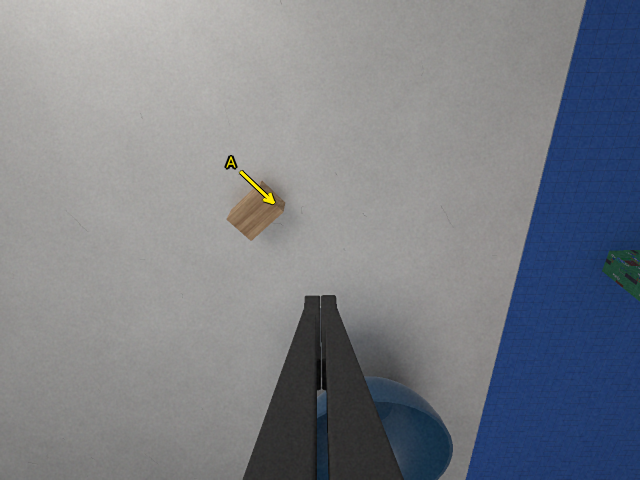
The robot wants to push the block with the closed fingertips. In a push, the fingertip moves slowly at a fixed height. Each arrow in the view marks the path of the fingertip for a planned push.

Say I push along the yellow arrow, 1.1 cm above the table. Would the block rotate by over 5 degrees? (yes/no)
yes
